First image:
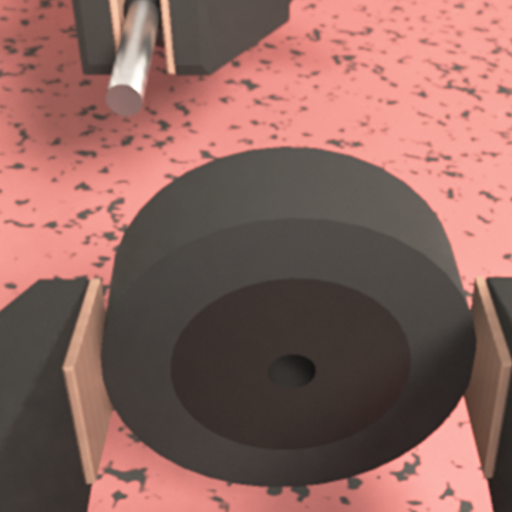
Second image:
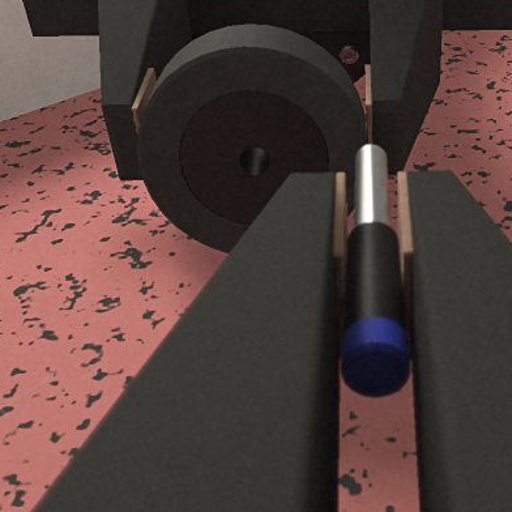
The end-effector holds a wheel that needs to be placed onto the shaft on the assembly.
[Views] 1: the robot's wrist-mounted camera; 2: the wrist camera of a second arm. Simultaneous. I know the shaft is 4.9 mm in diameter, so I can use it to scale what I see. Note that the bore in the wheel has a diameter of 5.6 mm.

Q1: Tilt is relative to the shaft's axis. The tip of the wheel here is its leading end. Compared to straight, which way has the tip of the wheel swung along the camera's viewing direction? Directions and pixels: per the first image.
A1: Away from the camera
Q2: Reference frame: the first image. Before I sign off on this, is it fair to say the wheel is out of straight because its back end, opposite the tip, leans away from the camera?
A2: No
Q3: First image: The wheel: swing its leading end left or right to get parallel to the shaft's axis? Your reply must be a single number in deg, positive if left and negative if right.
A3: -2
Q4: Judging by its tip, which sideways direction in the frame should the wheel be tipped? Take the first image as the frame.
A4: Right
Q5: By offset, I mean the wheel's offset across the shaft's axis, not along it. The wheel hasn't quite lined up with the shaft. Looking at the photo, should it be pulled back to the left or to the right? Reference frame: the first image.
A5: It should be pulled back to the left.
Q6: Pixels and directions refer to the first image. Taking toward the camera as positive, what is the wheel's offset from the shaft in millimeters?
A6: -8 mm
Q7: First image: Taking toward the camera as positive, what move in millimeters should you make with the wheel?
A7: 8 mm
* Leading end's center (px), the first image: (285, 292)
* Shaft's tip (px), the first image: (124, 100)
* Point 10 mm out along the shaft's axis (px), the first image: (115, 140)
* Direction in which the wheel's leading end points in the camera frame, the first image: [-0.09, -0.70, 0.71]
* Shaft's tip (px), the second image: (371, 159)
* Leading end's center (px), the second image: (254, 161)
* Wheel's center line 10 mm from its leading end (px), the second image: (257, 139)
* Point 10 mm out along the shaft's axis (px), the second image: (370, 134)
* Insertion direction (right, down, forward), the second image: [0.04, 0.52, -0.86]
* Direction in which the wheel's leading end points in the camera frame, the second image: [0.08, 0.54, -0.84]
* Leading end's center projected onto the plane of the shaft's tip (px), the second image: (236, 228)
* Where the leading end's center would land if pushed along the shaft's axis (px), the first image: (285, 172)
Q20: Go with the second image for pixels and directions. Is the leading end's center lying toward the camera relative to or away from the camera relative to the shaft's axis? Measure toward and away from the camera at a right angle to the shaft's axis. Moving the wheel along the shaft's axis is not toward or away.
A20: Away
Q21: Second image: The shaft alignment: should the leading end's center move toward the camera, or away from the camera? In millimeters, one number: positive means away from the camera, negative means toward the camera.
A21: -15
